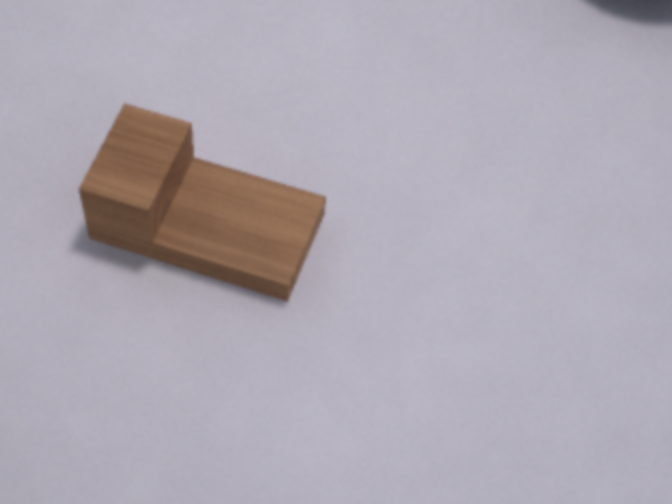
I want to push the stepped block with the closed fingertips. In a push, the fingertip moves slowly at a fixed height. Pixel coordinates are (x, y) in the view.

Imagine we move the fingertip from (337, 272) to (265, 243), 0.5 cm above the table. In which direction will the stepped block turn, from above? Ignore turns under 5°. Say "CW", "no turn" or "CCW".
no turn
